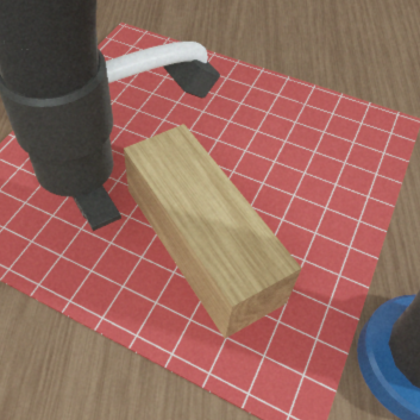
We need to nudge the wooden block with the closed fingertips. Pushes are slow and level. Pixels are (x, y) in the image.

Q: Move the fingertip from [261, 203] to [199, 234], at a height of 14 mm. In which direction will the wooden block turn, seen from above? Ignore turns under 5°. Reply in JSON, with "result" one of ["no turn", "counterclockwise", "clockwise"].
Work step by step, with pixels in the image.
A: In the image, it goes mostly left.
The center of mass is at [203, 224]. Projected to the push's height, it's at [202, 233].
The push's line passes through the center of mass.
Pushing left, through the center of mass, slides it with almost no turn.
Answer: {"result": "no turn"}
